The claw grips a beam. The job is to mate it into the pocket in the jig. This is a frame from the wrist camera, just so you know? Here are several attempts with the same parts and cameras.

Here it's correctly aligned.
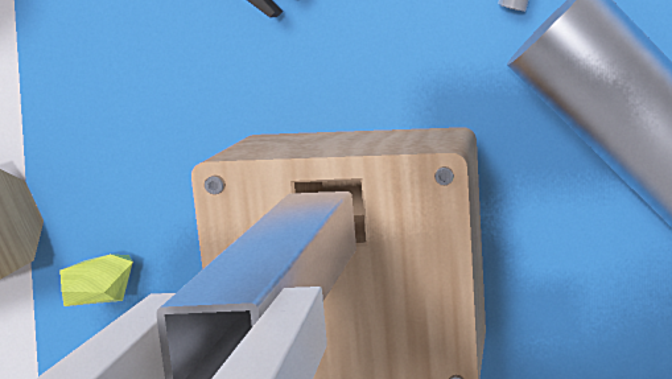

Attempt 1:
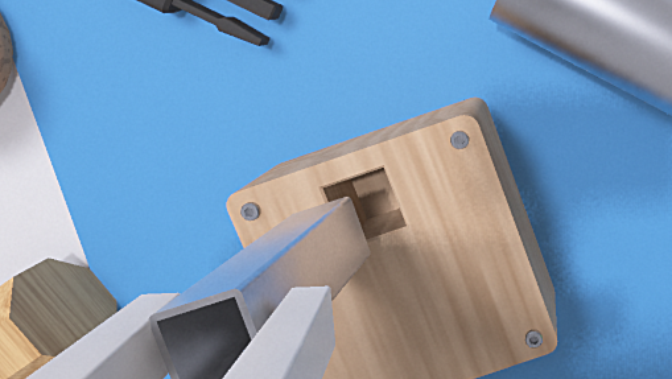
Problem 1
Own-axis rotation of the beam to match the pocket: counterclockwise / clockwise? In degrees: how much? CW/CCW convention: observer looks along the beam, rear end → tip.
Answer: Counterclockwise, 1.0°
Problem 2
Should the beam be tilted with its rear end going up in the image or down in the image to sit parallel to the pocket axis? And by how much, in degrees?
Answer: Down, 2.7°
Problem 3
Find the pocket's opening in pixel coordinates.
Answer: [364, 208]
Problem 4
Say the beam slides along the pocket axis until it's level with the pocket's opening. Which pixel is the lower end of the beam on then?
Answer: [342, 221]
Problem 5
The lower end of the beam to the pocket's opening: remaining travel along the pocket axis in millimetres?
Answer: 9 mm
